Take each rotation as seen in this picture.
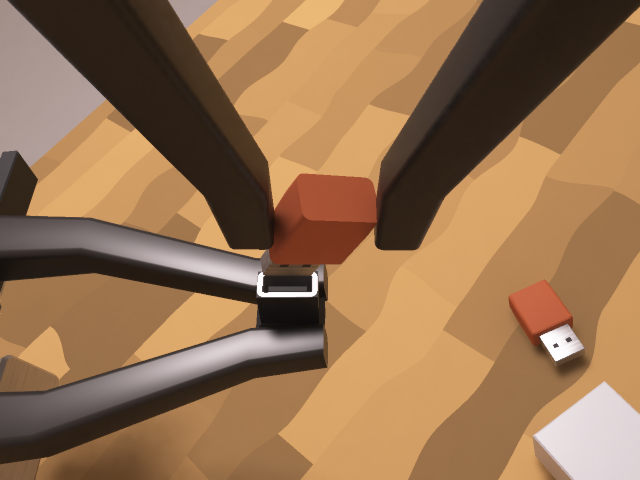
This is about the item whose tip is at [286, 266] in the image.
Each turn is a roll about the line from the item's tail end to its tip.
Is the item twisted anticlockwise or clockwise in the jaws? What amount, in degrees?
10.3° anticlockwise
